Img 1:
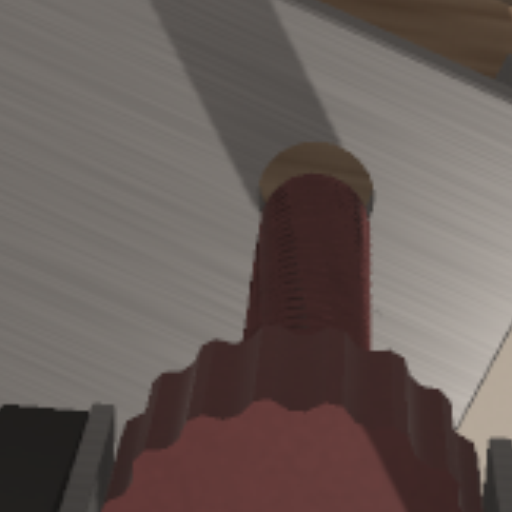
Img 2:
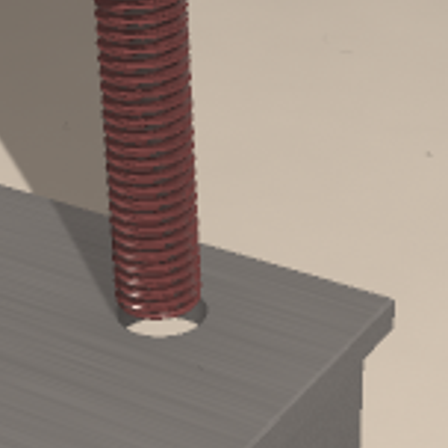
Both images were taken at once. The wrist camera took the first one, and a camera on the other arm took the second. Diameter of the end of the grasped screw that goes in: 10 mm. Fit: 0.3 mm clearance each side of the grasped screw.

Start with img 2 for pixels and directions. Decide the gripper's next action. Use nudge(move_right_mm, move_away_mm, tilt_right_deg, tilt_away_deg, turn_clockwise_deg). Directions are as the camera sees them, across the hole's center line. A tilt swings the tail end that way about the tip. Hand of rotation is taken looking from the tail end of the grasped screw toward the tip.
nudge(0.3, 1.5, 1, 0, 0)
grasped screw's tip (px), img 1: (315, 223)
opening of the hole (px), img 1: (315, 196)
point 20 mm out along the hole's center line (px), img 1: (313, 289)
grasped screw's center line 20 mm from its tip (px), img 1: (308, 321)
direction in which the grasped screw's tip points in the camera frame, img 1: [0.07, -0.22, 0.97]
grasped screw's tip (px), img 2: (158, 298)
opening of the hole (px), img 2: (161, 310)
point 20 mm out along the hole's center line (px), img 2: (155, 154)
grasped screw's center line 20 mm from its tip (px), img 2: (149, 139)
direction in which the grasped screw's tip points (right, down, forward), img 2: [0.06, 0.83, 0.55]
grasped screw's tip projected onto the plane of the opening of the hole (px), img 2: (159, 317)
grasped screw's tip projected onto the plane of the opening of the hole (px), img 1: (315, 212)

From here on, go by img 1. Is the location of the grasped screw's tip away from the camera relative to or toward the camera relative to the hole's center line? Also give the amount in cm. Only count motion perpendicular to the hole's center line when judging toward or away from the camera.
0.15 cm away
